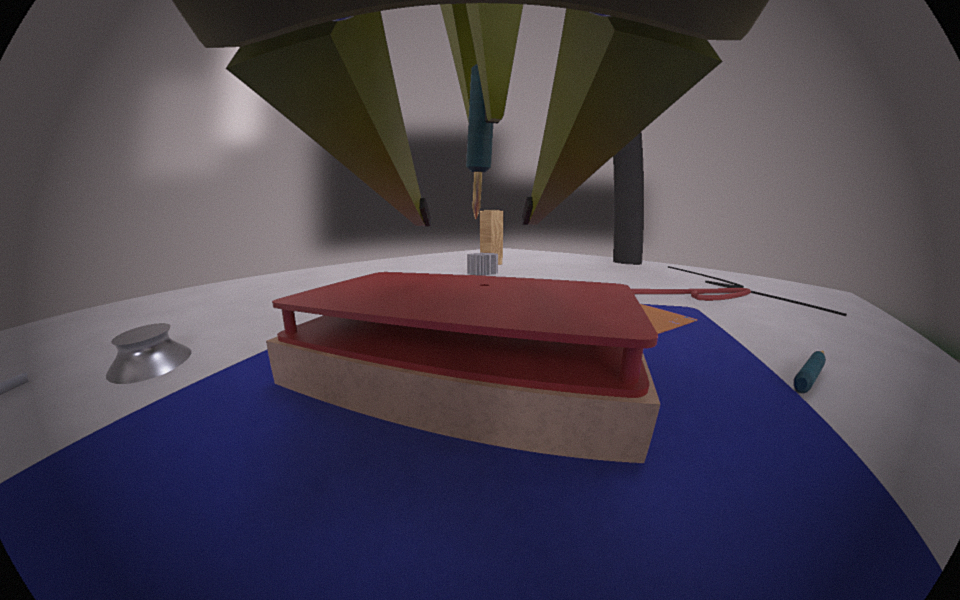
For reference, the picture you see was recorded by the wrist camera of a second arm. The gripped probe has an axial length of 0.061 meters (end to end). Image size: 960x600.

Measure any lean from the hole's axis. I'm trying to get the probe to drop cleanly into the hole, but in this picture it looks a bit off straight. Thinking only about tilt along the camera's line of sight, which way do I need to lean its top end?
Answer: Away from the camera
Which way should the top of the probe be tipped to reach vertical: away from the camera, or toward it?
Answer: away
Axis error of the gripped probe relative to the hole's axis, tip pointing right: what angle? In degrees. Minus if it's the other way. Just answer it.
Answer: -3
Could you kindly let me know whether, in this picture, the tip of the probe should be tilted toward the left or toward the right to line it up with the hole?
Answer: The tip should be tilted toward the right.
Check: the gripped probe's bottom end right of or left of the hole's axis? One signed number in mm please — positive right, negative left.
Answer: -3.3
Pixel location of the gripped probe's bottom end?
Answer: (475, 219)
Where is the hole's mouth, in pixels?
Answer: (484, 285)
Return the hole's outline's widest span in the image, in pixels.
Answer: 10 px
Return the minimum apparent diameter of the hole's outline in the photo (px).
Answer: 2 px
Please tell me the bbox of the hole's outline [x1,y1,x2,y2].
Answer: [479, 284, 489, 286]
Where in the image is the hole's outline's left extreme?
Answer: (479, 285)
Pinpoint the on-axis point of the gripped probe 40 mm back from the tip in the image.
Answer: (481, 115)
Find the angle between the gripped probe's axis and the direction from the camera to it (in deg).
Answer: 83°
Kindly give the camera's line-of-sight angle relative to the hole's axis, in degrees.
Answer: 80°
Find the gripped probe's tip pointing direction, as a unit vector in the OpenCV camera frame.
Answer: [-0.05, 0.93, 0.36]
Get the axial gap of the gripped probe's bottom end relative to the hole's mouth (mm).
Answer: 26.1 mm
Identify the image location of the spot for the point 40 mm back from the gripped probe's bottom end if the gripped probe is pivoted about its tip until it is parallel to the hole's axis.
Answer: (475, 119)
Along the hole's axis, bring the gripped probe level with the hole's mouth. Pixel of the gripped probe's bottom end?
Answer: (476, 285)
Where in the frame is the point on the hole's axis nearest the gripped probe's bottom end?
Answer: (484, 219)
